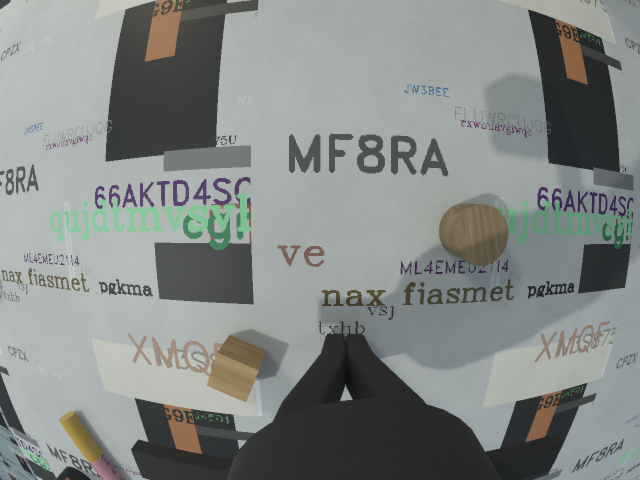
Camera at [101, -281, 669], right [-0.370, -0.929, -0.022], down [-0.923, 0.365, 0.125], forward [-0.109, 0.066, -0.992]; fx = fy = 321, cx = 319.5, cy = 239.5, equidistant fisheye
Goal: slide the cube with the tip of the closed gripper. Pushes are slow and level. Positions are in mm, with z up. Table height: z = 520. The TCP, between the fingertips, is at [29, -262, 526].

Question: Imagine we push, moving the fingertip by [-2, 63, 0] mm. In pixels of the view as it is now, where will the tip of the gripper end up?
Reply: [234, 389]

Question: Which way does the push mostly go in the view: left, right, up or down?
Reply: left

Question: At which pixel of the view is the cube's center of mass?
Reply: [237, 367]

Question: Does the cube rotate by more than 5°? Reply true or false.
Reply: true

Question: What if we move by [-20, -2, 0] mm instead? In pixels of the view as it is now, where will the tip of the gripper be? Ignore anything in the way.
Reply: [361, 383]
